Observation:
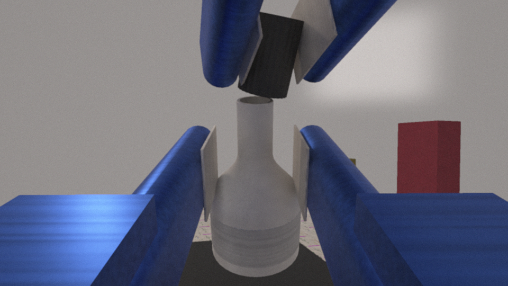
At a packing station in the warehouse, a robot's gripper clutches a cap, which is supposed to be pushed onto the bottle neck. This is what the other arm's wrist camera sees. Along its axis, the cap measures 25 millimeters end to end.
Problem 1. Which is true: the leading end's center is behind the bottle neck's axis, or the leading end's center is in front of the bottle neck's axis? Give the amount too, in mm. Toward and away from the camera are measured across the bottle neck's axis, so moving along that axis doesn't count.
3.1 mm behind
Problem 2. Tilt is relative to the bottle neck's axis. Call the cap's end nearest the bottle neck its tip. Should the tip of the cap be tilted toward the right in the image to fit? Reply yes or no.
yes
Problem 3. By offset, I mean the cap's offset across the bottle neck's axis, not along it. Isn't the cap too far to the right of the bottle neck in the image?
Yes
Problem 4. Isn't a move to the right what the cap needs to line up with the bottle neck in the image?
No
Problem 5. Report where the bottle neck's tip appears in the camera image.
(254, 100)
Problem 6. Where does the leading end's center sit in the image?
(262, 91)
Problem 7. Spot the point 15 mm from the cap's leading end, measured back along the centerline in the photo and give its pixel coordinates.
(271, 46)
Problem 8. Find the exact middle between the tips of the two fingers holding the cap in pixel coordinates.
(264, 56)
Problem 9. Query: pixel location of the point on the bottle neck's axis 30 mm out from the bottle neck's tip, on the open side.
(254, 3)
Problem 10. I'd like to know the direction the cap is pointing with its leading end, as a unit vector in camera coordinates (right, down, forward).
[-0.19, 0.92, 0.35]
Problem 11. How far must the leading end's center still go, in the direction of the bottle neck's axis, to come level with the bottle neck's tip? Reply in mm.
2.3 mm
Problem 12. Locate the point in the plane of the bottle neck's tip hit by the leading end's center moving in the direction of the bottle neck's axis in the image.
(262, 97)
